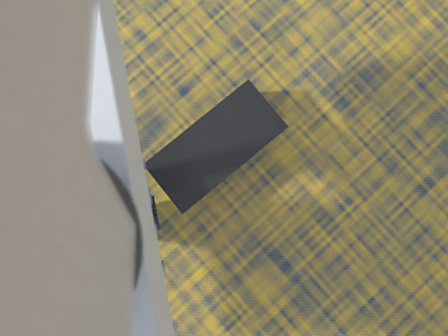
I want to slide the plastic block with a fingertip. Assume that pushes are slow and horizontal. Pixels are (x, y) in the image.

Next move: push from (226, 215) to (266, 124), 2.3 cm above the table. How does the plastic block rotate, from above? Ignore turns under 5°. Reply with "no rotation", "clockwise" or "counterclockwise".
counterclockwise
